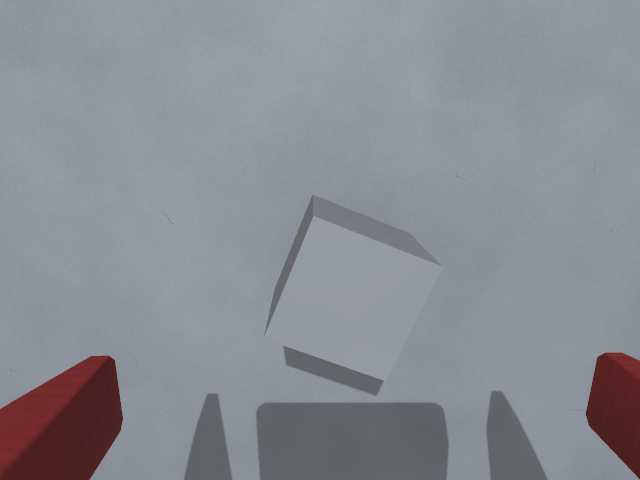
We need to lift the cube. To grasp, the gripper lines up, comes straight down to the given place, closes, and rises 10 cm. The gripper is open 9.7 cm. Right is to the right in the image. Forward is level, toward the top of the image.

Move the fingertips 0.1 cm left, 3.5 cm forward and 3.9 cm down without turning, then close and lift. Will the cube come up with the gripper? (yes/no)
no

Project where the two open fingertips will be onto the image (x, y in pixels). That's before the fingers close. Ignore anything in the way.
(165, 191) and (516, 192)
